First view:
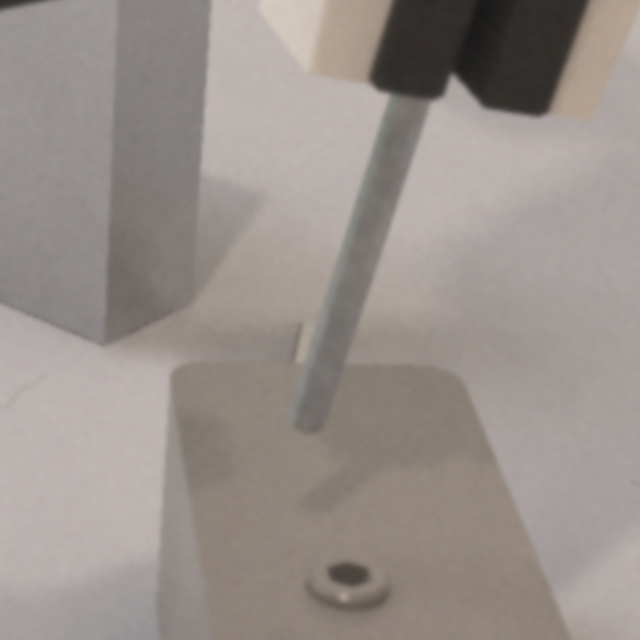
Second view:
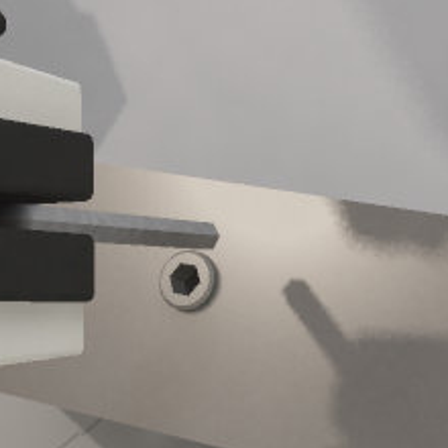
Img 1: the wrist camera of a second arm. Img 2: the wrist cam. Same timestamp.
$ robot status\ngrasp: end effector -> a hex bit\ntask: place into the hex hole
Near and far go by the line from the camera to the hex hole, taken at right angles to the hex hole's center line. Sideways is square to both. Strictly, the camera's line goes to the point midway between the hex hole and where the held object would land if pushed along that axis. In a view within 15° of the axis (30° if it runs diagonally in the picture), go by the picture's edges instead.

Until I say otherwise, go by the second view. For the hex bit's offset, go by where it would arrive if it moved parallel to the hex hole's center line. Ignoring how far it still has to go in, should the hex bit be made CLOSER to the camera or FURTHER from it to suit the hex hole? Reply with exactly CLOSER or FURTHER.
FURTHER

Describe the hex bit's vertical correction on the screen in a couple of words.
Move it down

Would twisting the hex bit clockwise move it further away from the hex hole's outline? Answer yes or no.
No

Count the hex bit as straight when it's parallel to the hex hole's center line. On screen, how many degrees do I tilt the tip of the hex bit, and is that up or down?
11°, down

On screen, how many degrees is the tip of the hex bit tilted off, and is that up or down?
11°, up

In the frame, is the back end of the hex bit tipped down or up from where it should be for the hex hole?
down
